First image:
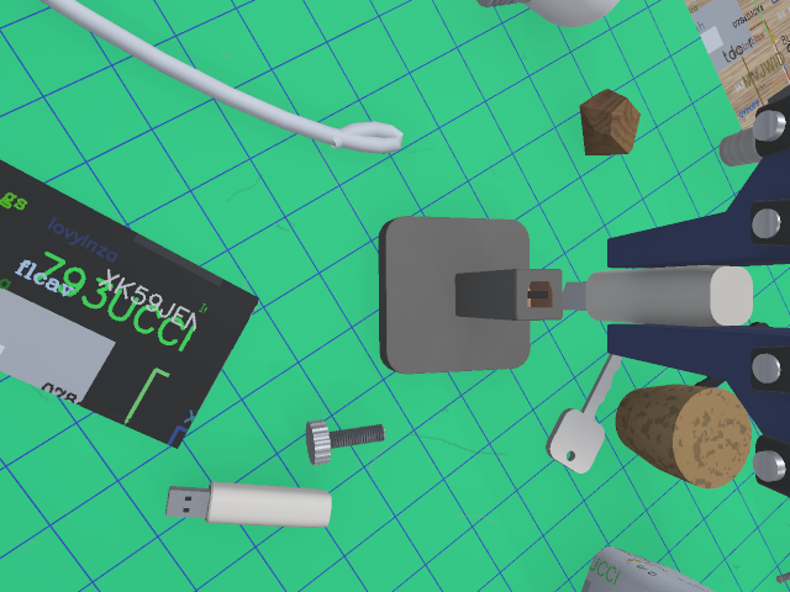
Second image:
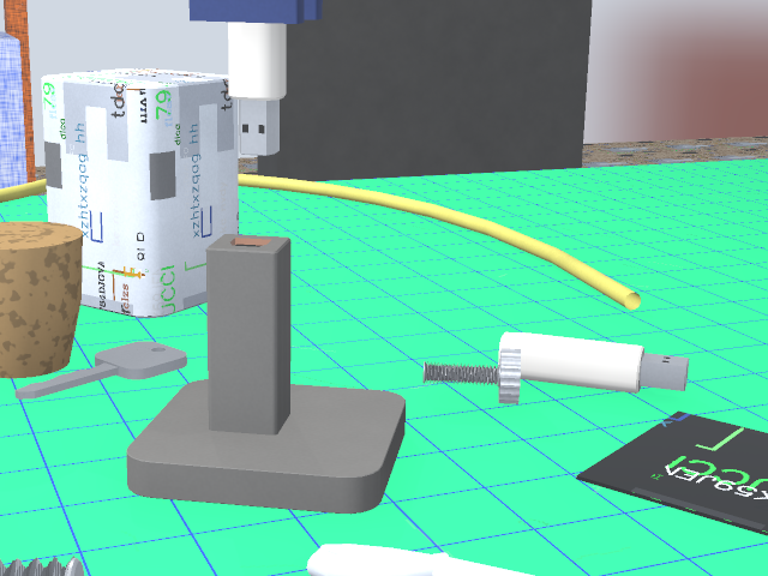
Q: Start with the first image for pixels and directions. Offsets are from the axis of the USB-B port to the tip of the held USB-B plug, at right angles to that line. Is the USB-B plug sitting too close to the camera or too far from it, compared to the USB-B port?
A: Too close
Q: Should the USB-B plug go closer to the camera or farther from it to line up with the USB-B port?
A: Farther
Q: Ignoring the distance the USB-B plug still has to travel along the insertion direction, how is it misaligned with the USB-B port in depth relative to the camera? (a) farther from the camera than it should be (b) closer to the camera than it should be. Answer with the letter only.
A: b
